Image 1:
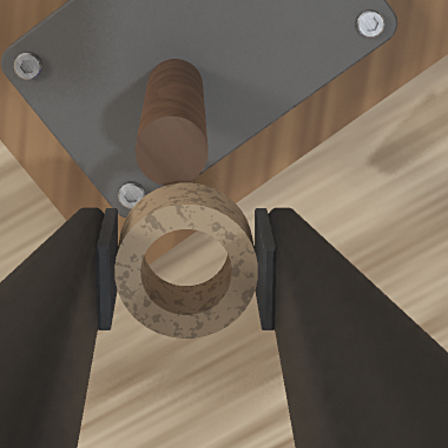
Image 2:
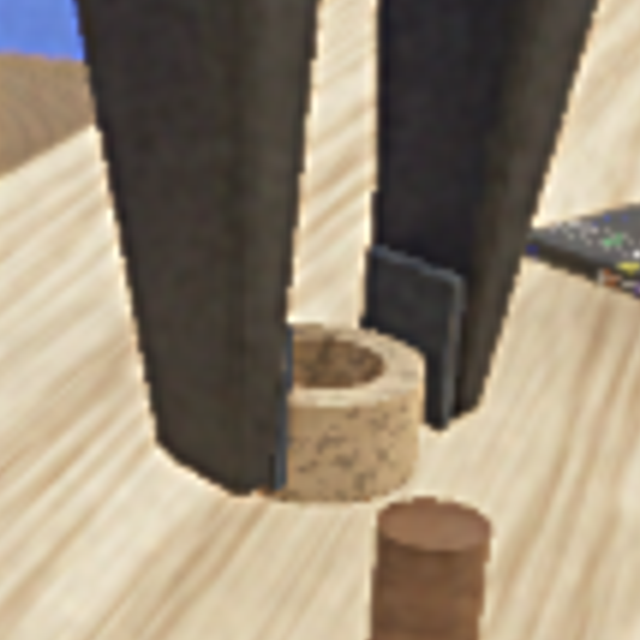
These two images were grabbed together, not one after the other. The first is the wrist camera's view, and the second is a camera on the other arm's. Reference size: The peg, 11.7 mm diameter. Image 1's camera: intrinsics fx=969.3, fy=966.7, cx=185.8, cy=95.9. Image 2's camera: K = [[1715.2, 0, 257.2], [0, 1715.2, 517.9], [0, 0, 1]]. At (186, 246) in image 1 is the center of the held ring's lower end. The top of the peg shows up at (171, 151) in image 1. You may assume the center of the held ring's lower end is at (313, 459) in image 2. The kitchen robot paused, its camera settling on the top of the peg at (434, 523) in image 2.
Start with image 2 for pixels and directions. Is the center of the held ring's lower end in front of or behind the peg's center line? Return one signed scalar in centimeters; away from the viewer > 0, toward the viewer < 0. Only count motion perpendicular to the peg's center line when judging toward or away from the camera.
0.89

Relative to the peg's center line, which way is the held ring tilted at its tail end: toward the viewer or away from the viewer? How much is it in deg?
toward, 1°

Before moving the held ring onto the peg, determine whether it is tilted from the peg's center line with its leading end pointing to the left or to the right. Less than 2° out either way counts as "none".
none

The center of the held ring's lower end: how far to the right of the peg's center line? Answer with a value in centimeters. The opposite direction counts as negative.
-1.28

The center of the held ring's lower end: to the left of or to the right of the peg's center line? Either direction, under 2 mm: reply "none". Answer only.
left
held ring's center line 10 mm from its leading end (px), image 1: (186, 269)
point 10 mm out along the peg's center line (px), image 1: (170, 169)
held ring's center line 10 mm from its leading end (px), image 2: (319, 371)
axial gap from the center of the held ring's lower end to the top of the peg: 0.19 cm
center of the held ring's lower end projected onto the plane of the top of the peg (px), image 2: (312, 476)
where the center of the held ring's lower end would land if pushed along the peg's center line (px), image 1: (186, 241)
